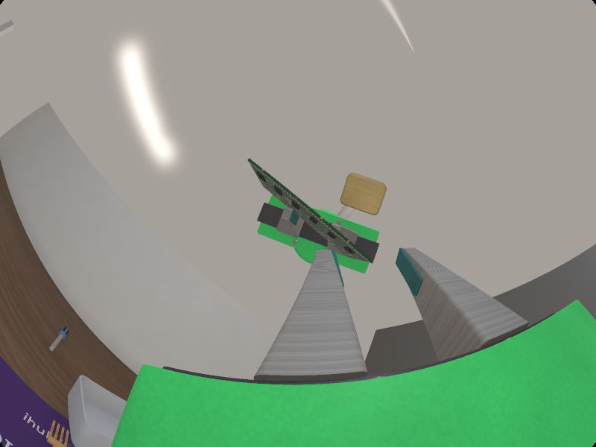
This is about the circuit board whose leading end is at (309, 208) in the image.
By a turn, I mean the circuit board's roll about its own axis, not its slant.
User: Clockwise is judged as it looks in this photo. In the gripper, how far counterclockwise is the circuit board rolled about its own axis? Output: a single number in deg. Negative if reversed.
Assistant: -19
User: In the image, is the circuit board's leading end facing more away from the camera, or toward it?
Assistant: Toward
